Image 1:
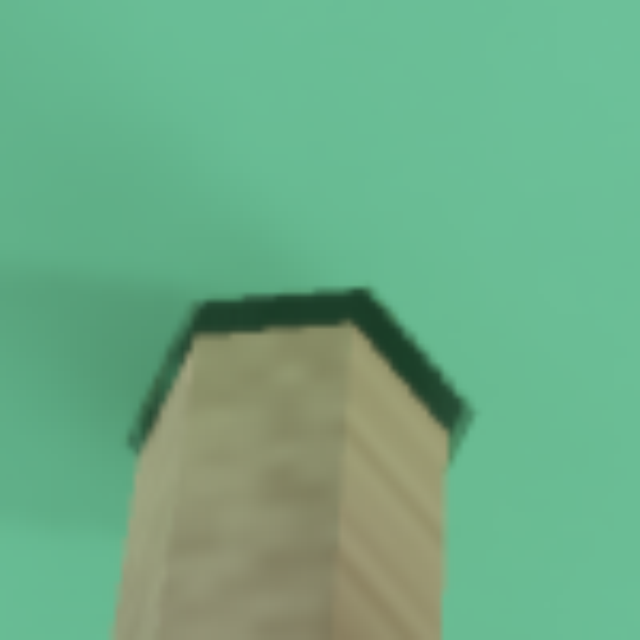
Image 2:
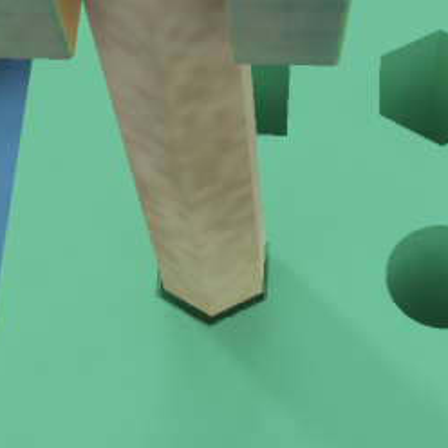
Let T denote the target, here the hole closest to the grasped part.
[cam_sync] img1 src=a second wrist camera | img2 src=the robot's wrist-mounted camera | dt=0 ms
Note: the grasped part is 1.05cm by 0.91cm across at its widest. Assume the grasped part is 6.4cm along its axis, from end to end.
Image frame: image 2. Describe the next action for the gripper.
It's lined up and straight, so push it straight in.
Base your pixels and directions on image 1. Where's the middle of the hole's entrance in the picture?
[300, 426]
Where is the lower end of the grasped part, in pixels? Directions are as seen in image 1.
[293, 434]
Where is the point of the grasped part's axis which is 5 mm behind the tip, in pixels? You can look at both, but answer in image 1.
[284, 536]
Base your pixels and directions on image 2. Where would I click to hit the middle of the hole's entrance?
[212, 269]
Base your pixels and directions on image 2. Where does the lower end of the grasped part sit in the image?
[215, 269]
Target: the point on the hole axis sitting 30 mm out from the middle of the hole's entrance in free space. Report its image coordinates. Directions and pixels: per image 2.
[170, 42]
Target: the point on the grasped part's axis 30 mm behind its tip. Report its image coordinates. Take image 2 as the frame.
[175, 41]
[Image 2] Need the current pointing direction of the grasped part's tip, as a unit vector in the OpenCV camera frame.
[0.00, 0.34, 0.94]
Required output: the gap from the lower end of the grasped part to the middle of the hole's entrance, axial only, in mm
0.2 mm
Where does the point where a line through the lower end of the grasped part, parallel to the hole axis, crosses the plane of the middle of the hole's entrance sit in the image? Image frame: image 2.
[216, 269]
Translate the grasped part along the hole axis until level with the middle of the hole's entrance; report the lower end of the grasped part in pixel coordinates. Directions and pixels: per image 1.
[293, 431]
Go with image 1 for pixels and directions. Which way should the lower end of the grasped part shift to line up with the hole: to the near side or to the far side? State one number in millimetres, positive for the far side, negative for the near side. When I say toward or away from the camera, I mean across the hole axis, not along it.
-0.2
